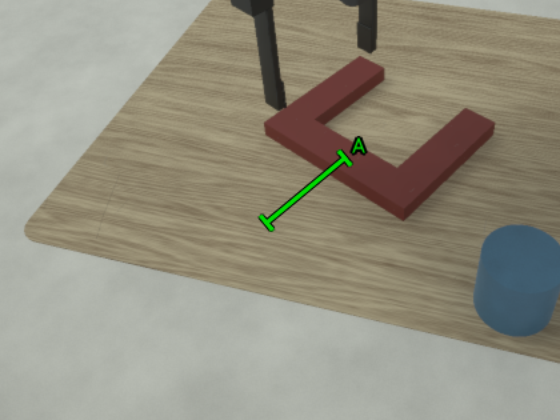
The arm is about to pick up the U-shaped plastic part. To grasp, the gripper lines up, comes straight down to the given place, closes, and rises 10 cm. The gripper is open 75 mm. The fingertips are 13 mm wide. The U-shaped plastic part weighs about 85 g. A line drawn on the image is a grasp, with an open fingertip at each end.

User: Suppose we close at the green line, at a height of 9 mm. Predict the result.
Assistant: A finger hits the U-shaped plastic part on the way in.
